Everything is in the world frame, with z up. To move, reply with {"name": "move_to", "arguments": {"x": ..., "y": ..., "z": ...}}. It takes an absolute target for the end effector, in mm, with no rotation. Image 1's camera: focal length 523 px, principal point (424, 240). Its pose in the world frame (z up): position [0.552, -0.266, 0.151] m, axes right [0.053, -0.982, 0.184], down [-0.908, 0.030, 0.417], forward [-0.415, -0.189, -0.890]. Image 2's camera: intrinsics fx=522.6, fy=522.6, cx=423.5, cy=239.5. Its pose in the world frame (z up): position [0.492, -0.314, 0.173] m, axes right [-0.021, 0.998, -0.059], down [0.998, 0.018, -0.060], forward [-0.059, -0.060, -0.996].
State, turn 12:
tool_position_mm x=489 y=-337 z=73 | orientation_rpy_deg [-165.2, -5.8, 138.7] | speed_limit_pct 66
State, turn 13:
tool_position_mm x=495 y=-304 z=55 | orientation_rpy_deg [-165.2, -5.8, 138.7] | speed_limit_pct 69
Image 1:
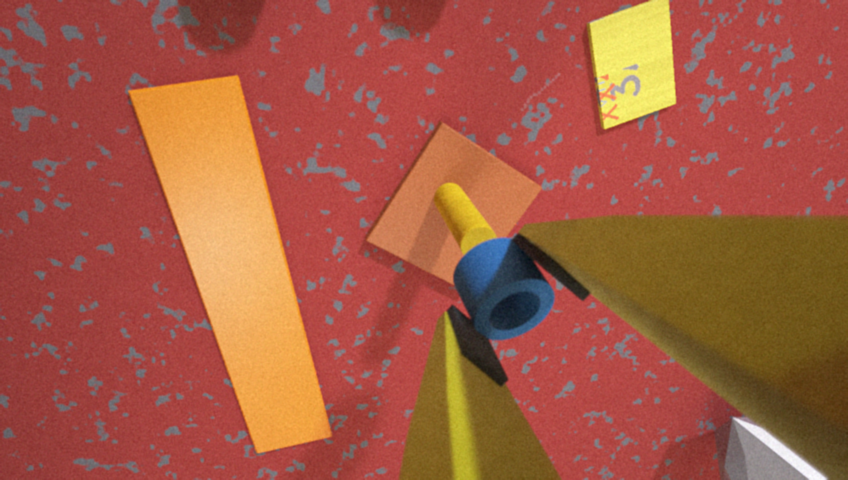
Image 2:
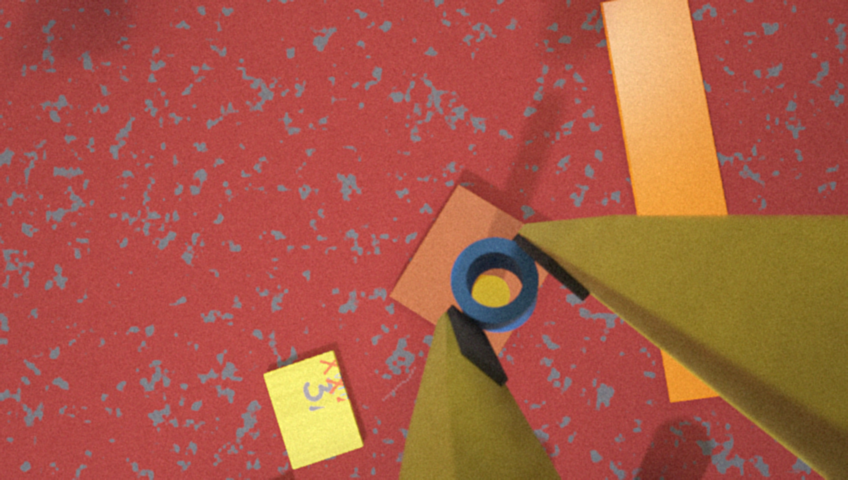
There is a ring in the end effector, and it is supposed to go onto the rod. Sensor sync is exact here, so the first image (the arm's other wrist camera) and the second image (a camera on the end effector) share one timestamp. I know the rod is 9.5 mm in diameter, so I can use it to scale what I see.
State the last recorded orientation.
[-165.2, -5.8, 138.7]

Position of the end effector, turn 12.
x=489 y=-337 z=73

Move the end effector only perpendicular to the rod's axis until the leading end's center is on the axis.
{"name": "move_to", "arguments": {"x": 496, "y": -305, "z": 55}}

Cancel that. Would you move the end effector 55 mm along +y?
{"name": "move_to", "arguments": {"x": 495, "y": -249, "z": 55}}
